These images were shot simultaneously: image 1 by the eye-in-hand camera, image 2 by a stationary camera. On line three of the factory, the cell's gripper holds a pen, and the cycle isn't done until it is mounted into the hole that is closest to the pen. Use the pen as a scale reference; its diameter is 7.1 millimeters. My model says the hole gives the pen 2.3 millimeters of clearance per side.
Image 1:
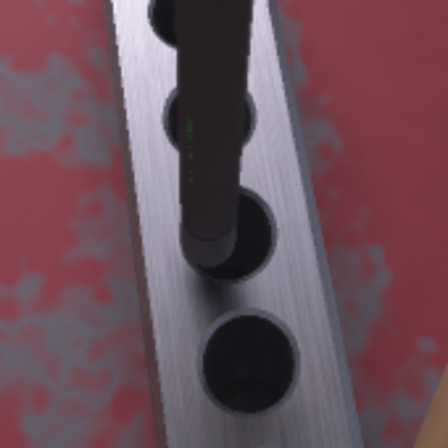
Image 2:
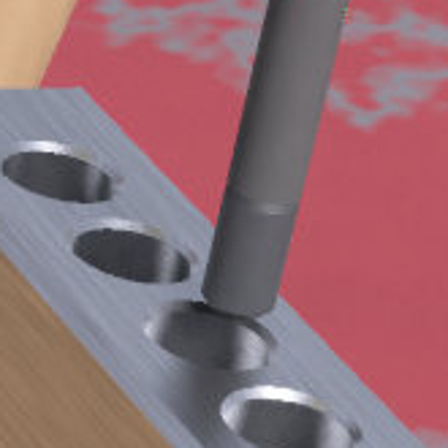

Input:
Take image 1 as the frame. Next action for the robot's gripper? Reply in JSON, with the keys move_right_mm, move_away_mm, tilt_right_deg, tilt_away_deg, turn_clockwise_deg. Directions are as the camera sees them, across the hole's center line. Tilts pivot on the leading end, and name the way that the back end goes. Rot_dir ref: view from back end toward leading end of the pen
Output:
{"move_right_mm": 2.7, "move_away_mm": 1.6, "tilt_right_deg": -2, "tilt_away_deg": 0, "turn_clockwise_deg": 0}
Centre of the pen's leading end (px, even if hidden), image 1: (207, 241)
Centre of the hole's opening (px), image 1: (228, 233)
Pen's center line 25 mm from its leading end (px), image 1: (209, 175)
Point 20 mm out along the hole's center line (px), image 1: (227, 182)
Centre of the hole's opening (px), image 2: (210, 334)
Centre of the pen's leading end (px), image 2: (235, 306)
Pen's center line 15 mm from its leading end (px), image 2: (269, 164)
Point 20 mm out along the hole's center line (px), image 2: (260, 143)
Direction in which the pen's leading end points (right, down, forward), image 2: [-0.16, 0.86, 0.48]
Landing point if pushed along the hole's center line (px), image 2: (230, 327)
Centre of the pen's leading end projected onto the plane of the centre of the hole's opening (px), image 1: (208, 246)
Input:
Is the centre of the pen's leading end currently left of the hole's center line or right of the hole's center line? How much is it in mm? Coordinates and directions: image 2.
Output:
Right, 1.6 mm
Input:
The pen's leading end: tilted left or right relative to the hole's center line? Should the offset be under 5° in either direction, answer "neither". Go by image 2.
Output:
neither
